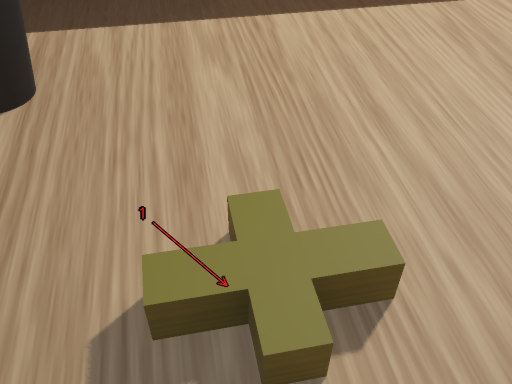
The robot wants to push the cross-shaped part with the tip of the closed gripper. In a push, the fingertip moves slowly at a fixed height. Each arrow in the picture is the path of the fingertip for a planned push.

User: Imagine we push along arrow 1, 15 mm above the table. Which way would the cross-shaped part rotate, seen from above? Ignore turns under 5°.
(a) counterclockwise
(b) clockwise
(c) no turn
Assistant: a

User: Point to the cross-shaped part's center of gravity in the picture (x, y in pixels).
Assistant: [272, 277]
